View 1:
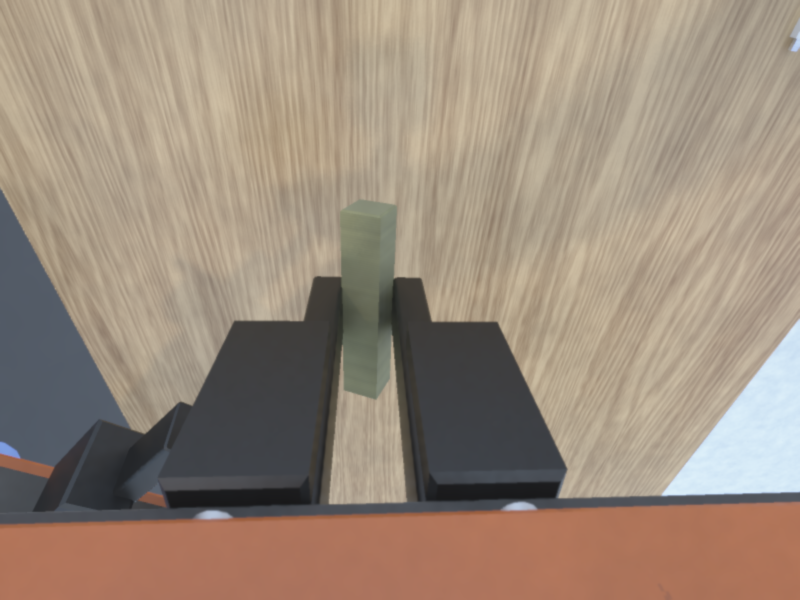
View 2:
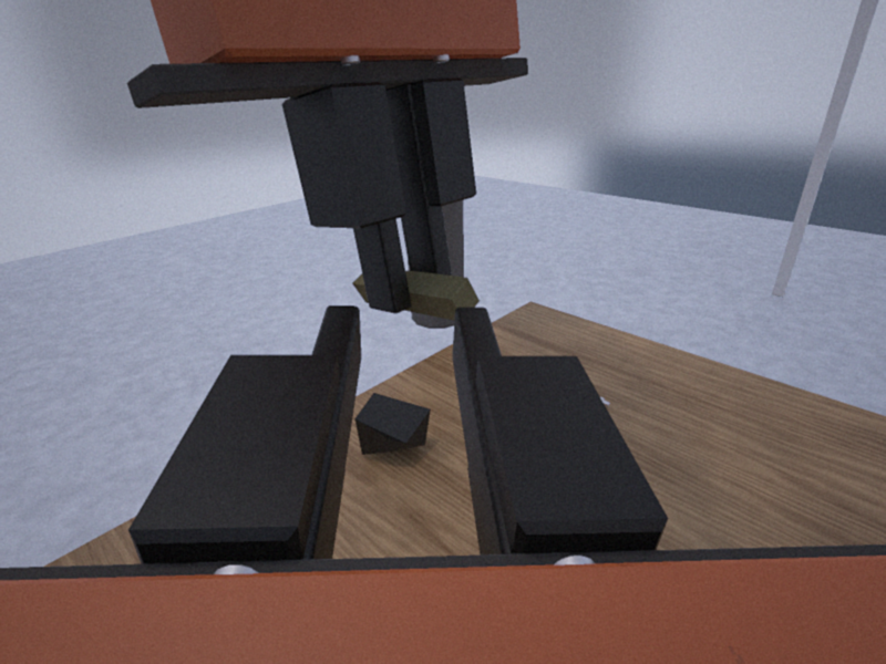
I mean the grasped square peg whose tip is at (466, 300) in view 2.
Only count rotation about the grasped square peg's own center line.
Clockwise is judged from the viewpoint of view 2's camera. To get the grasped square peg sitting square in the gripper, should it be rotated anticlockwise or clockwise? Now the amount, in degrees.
Clockwise, 24°
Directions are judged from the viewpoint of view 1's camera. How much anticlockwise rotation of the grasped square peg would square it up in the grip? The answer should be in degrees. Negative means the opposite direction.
24
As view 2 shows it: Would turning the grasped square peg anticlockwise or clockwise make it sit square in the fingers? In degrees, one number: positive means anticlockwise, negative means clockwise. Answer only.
-24
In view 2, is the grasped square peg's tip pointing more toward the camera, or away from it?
Toward
